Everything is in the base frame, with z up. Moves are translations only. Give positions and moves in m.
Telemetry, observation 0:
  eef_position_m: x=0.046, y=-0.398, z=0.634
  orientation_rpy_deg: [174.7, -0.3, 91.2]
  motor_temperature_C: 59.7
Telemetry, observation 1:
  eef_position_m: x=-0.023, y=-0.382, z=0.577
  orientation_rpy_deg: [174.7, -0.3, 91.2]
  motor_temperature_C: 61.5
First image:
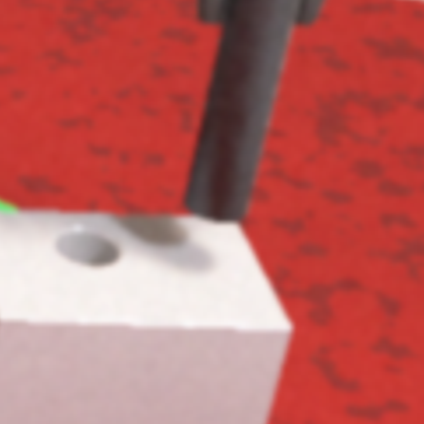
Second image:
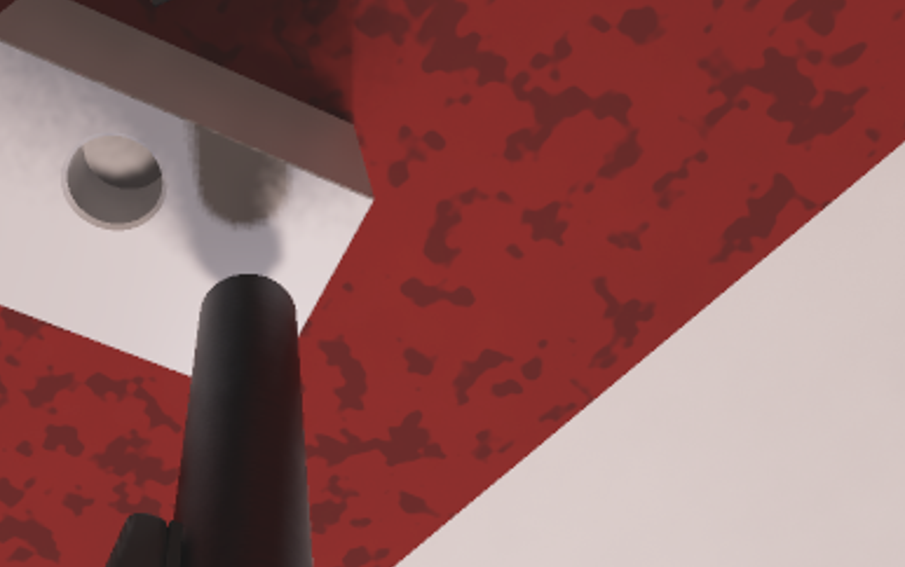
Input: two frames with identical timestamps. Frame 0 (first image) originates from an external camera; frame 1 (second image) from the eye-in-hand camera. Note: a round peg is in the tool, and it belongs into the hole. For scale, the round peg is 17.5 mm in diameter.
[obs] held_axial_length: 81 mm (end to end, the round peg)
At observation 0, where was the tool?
x=0.046, y=-0.398, z=0.634
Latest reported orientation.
[174.7, -0.3, 91.2]
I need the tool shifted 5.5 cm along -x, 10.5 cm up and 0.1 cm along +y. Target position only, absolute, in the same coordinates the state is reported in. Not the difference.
x=-0.078, y=-0.381, z=0.682
